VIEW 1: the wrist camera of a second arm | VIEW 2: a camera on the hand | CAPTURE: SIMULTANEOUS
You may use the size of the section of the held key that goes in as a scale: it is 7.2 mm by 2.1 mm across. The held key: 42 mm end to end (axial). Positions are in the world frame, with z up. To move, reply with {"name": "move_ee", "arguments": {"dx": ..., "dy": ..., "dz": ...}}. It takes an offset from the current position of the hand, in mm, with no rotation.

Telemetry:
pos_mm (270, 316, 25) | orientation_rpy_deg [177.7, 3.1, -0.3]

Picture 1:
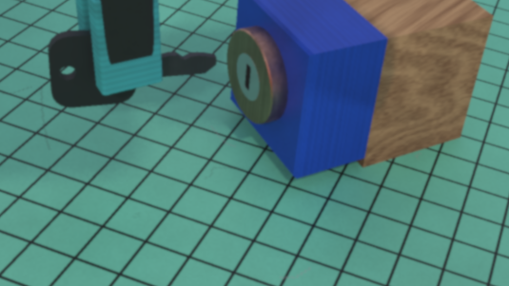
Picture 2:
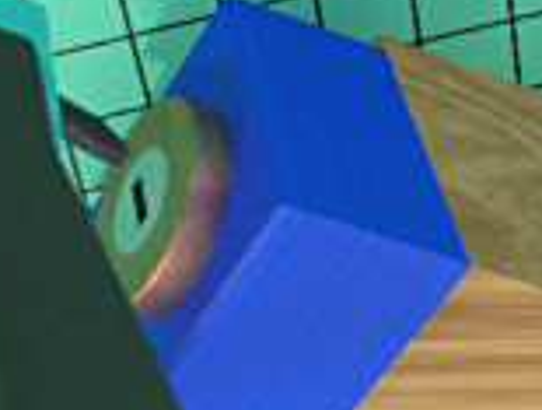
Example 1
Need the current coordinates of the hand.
(270, 316, 25)
